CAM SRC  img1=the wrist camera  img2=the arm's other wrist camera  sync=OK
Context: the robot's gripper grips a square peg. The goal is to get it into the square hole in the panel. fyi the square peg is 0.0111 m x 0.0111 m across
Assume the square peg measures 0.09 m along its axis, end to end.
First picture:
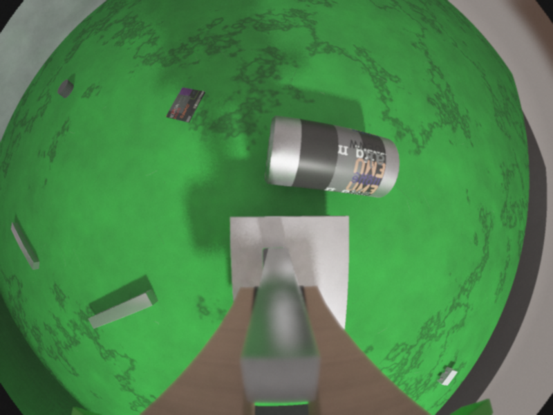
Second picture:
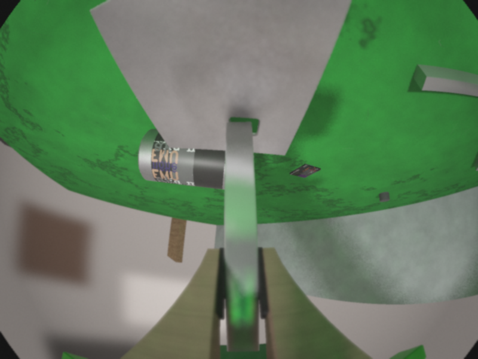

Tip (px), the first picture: (278,257)
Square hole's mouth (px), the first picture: (274,259)
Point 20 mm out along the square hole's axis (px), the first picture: (277,266)
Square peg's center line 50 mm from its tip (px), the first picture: (278,291)
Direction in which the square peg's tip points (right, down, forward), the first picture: [-0.01, 0.02, 1.00]
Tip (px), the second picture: (239,129)
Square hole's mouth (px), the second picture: (244,127)
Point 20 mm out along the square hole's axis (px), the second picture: (240,167)
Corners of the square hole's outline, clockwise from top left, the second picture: (229,117), (259,119), (256,135), (230,133)
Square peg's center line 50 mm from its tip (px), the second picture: (241,245)
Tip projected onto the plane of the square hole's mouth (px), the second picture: (239,128)
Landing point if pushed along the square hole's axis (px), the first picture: (278,257)
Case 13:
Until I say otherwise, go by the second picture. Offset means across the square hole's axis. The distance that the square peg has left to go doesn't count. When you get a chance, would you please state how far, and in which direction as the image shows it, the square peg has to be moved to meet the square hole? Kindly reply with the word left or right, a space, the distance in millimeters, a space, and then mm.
right 2 mm
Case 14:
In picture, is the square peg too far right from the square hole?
No
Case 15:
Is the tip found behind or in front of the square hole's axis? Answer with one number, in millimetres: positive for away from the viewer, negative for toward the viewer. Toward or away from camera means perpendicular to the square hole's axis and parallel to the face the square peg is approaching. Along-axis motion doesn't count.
1
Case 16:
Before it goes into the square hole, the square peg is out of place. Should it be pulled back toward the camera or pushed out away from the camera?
Pulled back
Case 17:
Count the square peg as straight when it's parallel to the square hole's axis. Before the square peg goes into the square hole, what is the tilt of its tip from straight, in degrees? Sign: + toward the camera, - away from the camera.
-3°
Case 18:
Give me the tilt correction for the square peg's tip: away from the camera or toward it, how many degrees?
Toward the camera, 3°
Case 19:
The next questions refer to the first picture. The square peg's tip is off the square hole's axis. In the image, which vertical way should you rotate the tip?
Down
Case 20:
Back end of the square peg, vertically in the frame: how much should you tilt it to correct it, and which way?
3°, up
